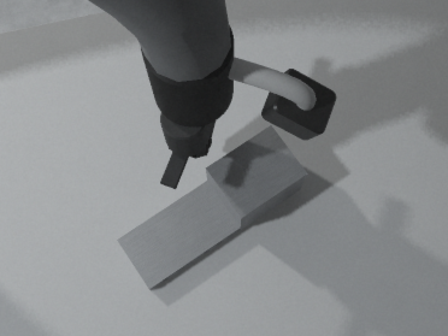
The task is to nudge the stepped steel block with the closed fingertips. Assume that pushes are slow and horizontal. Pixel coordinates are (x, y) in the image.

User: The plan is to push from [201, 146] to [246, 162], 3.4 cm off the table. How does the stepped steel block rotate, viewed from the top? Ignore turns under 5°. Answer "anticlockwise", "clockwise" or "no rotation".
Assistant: clockwise
